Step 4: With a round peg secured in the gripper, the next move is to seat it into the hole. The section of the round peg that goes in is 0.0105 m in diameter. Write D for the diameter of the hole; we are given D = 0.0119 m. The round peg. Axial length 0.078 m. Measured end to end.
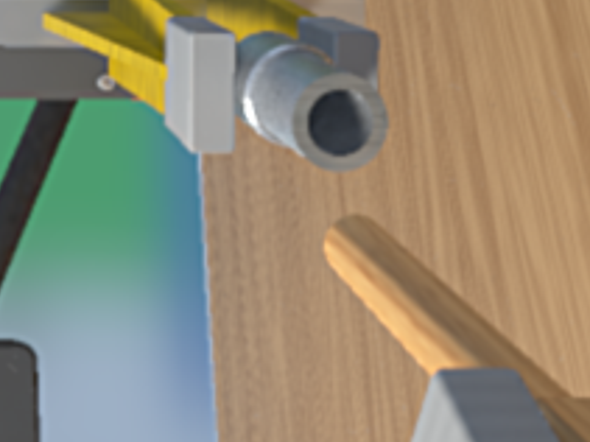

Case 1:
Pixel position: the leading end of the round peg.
[355, 245]
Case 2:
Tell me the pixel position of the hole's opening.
[340, 122]
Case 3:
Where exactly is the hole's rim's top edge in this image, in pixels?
[340, 88]
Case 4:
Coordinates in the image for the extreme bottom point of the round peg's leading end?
[355, 276]
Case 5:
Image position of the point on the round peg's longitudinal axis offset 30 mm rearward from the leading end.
[444, 333]
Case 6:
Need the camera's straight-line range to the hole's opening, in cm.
18.9 cm
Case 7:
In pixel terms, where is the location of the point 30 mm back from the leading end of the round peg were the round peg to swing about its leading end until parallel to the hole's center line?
[452, 328]
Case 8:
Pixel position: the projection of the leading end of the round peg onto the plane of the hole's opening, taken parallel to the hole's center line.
[339, 230]
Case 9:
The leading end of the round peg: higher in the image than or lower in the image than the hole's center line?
lower
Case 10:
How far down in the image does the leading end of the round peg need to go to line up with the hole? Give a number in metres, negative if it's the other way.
-0.0188
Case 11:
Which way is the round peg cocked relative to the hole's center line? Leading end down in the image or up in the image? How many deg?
up, 1°
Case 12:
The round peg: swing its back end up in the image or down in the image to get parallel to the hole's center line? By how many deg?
up, 1°
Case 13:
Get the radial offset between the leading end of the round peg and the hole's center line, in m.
0.0189 m
